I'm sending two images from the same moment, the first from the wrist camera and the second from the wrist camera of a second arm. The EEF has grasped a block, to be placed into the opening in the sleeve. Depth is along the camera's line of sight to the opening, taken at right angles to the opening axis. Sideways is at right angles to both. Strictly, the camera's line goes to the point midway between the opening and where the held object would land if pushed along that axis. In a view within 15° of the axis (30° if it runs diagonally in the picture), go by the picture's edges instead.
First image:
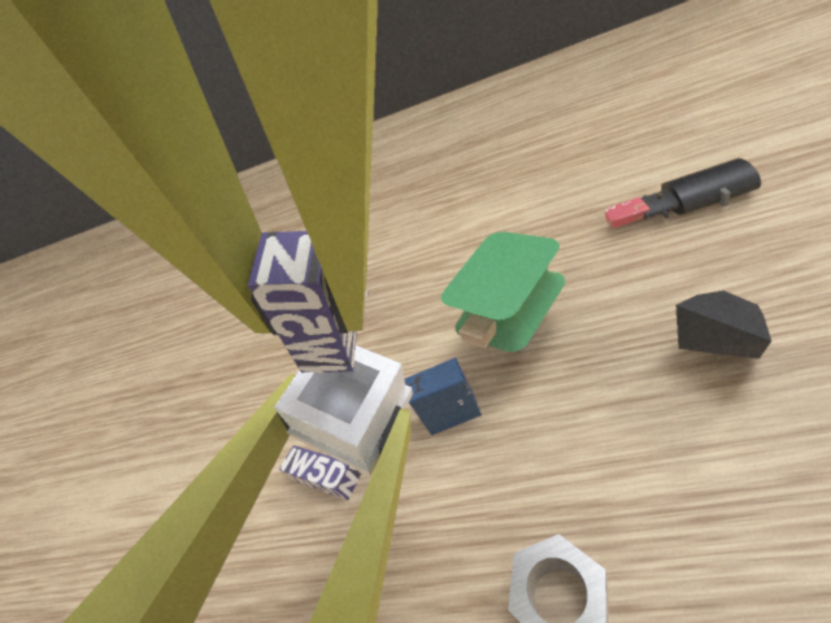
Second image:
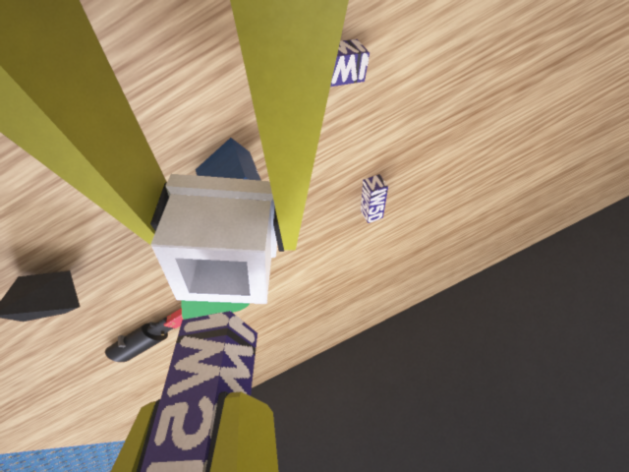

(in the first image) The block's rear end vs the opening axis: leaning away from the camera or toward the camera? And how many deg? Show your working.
Leading end at (330, 349)
30 mm back along its center line: (302, 286)
If it were straight, that would be at (302, 286)
The difference has a component of 0.0 px toward the camera
At about 3.38 px/mm, that's 0.0 / 3.38 = 0.0 mm
Its rear end leans asin(0.0 / 30) = 0° that way
So: 0°
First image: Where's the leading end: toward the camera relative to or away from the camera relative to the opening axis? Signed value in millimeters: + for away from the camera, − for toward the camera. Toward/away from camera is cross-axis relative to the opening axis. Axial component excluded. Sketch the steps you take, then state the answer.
The first image: leading end at (330, 349), opening at (339, 385)
The second image: leading end at (221, 325), opening at (215, 278)
Let g be the gap along the axis, d the offset away from the first image's camera, and s the offset to the right in the first image
s ≈ 1.8 mm
In the first image it looks 10.2 mm out along the axis: 0.46 g + 0.89 d - 0.01 s = 10.2
In the second image it looks 12.3 mm out along the axis: 0.86 g + 0.21 d + 0.47 s = 12.3
Solving: g = 12.0 mm, d = 5.3 mm
So: 5.3
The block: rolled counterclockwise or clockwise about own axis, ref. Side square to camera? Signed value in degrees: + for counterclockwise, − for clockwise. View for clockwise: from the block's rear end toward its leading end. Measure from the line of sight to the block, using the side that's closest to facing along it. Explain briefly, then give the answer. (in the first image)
Across its leading end, its midline runs from (305, 350) to (355, 348)
Square to the camera, that would run from (306, 360) to (354, 339)
So it's rolled about 26° clockwise
So: -26
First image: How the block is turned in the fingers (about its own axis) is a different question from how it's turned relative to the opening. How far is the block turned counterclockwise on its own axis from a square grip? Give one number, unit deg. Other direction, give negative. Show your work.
Across its leading end, its midline runs from (305, 350) to (355, 348)
Square in the fingers, that would run from (305, 350) to (355, 348)
So it's rolled about 0°
So: 0
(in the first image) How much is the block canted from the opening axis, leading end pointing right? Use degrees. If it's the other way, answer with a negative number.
0
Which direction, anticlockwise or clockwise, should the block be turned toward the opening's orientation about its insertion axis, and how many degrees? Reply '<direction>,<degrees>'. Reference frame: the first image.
clockwise,26
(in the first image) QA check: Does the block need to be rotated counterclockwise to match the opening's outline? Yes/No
No
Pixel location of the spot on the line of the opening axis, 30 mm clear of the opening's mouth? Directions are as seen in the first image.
(315, 334)
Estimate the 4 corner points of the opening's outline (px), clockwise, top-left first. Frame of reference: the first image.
(329, 349), (380, 370), (350, 424), (296, 399)
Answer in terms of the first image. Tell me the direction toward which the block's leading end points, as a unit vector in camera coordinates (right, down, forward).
[0.03, 0.55, 0.83]
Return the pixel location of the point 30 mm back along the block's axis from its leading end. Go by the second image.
(196, 457)
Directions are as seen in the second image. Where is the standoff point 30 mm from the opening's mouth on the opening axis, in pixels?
(190, 391)
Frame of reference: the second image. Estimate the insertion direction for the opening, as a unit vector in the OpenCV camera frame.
[-0.01, -0.77, 0.63]
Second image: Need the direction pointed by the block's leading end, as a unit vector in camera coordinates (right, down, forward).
[-0.01, -0.77, 0.63]
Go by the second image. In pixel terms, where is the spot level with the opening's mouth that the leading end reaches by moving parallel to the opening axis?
(228, 287)
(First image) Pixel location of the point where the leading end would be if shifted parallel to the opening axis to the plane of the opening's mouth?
(338, 368)
